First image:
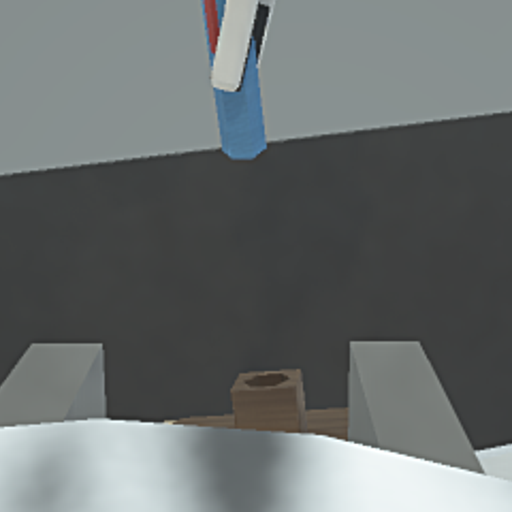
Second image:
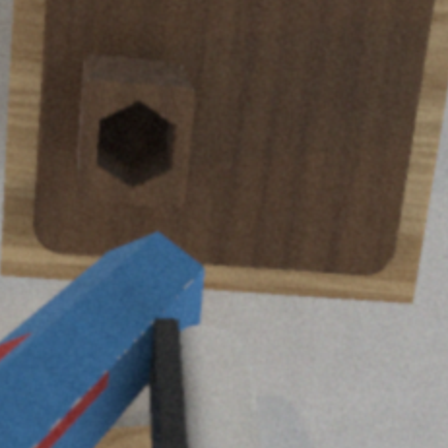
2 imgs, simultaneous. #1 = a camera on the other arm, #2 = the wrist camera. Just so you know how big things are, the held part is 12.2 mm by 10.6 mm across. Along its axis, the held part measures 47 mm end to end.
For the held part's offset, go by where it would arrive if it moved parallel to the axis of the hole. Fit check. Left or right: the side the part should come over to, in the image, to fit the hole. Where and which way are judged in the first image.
Left
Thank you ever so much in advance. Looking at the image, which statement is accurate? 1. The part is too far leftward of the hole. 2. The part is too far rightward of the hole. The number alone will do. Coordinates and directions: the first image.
2
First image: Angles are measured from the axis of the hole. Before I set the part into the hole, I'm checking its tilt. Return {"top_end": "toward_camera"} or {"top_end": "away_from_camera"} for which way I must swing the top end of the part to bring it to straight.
{"top_end": "away_from_camera"}
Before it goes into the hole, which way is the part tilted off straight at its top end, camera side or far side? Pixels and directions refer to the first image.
Camera side
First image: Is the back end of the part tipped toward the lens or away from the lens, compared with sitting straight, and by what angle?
Toward the lens, 22°
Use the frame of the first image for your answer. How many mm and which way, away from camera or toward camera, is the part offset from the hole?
0.7 mm toward the camera.
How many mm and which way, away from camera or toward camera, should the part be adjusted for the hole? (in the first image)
0.7 mm away from the camera.
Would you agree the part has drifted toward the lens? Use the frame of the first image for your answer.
Yes
